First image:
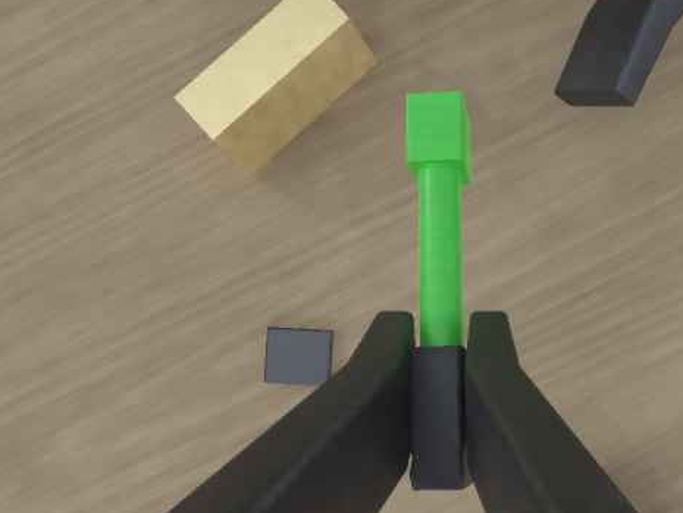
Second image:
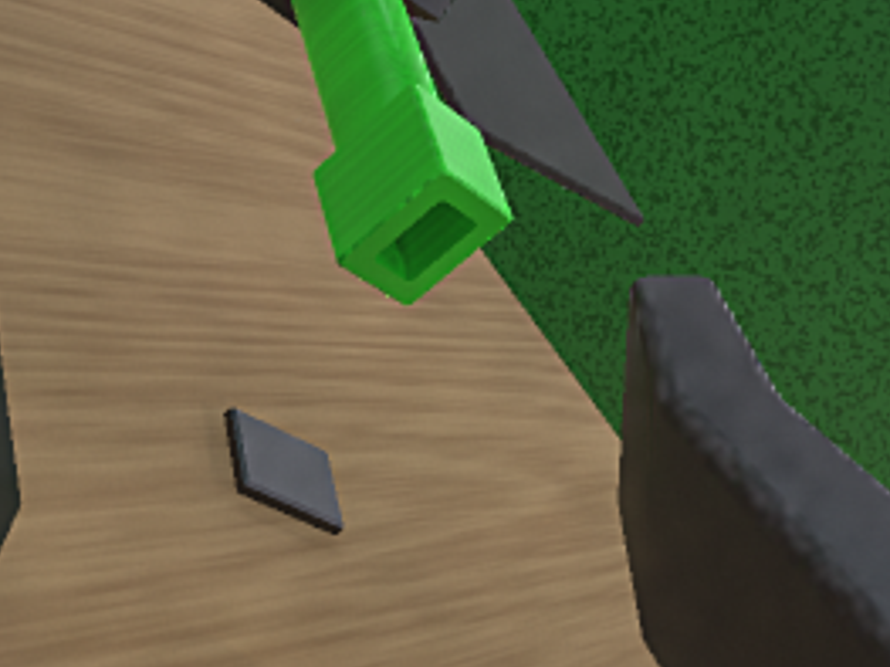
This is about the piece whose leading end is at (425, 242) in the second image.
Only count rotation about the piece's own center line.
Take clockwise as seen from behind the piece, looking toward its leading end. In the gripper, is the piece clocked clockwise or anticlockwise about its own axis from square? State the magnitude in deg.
Anticlockwise, 4°
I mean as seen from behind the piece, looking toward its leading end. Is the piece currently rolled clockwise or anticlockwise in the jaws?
Anticlockwise
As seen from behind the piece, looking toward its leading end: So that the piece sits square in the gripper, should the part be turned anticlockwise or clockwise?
Clockwise
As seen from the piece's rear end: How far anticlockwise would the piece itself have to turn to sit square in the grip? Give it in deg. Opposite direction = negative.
-4
